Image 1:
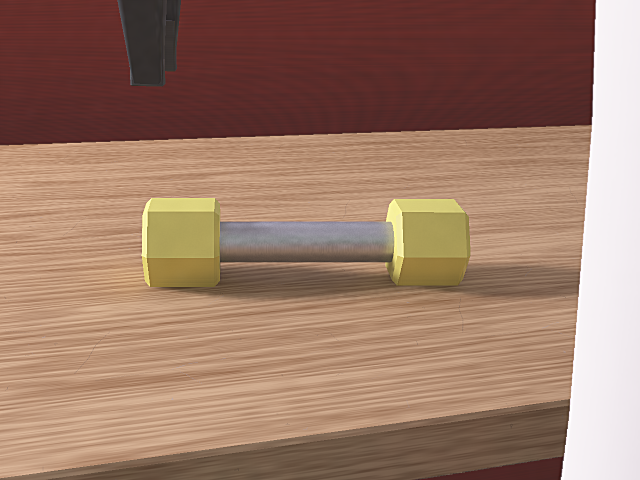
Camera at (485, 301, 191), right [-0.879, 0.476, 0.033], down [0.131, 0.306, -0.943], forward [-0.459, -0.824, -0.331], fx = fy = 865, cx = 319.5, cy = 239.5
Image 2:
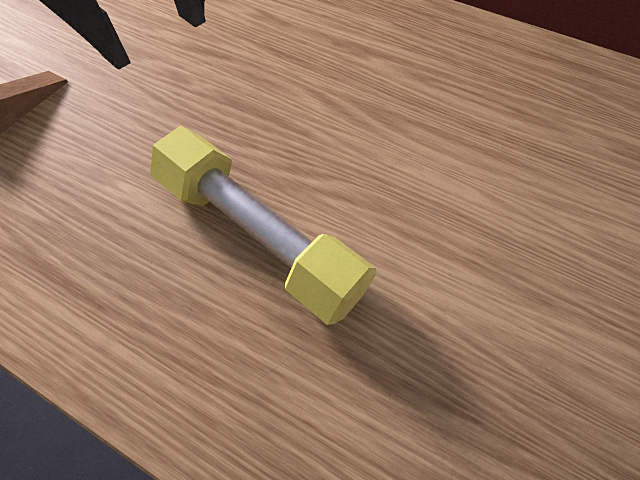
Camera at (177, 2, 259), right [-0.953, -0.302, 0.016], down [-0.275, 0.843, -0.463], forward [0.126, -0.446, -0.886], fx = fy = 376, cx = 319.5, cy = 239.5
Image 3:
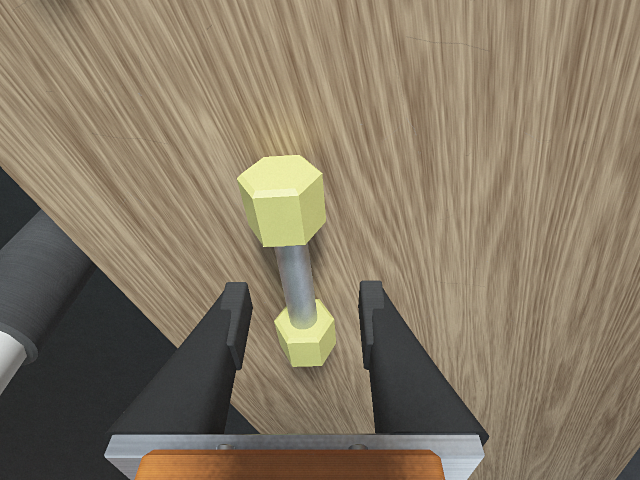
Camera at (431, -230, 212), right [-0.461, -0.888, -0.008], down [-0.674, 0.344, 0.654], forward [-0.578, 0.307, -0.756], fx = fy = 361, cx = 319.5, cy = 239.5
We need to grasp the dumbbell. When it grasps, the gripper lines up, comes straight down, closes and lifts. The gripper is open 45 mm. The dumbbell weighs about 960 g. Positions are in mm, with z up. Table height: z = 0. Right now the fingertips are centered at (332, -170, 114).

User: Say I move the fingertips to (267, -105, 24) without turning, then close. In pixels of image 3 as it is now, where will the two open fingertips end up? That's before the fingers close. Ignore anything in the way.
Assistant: (247, 279) and (305, 278)

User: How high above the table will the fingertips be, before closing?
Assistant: 24 mm

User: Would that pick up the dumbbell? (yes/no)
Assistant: no

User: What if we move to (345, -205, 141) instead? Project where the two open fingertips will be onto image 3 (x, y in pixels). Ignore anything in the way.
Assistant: (305, 303) and (452, 301)

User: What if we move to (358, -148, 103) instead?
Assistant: (174, 254) and (282, 253)

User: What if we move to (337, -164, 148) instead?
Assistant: (211, 368) and (343, 367)

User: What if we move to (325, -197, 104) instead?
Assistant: (316, 267) and (422, 266)
